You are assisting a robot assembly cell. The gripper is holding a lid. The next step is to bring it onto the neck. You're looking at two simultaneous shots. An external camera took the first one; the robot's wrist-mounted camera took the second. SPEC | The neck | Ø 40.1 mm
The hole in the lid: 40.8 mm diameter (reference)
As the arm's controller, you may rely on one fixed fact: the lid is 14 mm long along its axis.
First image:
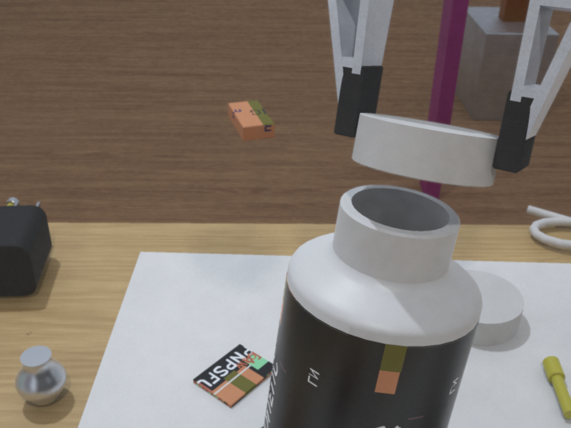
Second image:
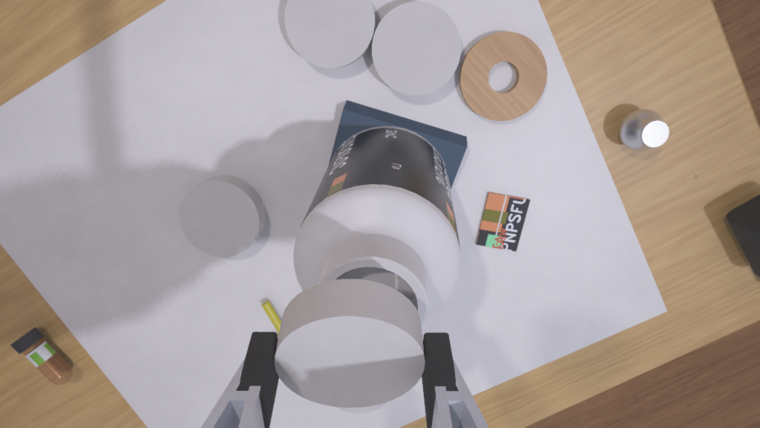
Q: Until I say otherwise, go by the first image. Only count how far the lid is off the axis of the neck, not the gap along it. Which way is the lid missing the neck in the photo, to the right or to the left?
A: It's missing it to the right.
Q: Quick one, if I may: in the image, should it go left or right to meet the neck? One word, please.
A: left
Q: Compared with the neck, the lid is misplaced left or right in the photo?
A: Right
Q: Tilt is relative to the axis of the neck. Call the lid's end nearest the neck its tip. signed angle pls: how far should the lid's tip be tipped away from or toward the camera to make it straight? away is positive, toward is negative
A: +13°
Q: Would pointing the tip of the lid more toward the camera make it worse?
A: Yes
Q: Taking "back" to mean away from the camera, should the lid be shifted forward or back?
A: back
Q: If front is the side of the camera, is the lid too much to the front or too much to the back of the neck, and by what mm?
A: Too much to the front, 4.6 mm.
